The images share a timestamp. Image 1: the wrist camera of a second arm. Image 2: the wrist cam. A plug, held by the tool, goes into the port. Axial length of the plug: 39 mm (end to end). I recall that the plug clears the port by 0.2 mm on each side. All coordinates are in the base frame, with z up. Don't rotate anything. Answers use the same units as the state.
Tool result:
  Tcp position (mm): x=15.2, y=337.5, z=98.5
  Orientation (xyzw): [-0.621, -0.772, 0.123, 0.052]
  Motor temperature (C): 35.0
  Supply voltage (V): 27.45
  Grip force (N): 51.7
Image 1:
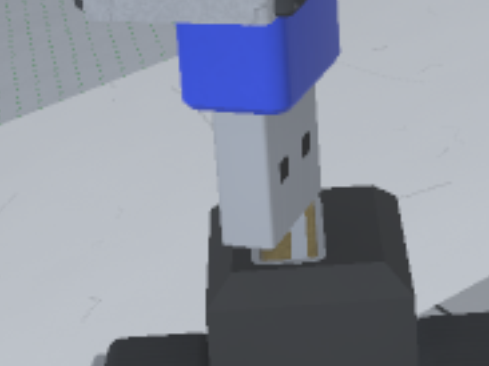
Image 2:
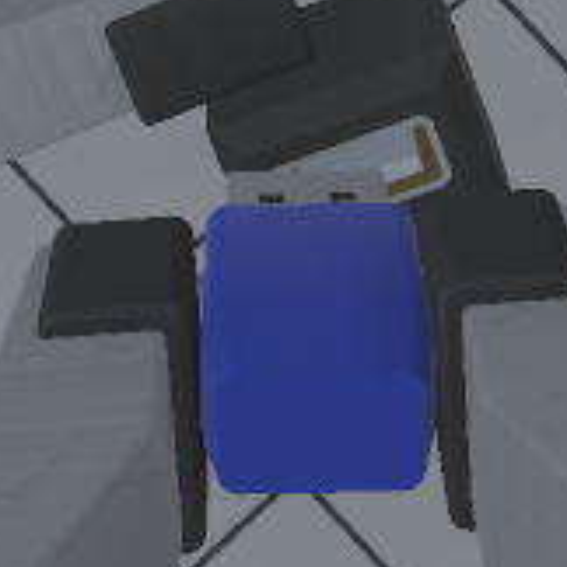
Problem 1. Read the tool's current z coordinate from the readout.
98.5
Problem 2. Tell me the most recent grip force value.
51.7 N
